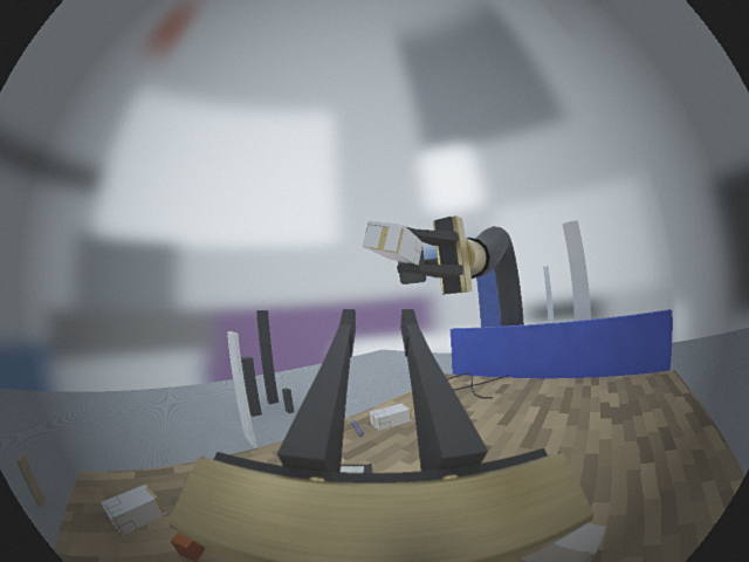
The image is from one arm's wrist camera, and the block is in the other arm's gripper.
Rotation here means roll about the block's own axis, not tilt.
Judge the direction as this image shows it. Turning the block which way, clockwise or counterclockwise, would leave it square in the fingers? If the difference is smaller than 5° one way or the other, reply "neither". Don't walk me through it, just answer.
counterclockwise
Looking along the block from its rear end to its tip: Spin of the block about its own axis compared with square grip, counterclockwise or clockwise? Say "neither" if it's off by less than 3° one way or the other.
counterclockwise
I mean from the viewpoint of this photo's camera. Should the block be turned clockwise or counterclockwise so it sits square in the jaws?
counterclockwise
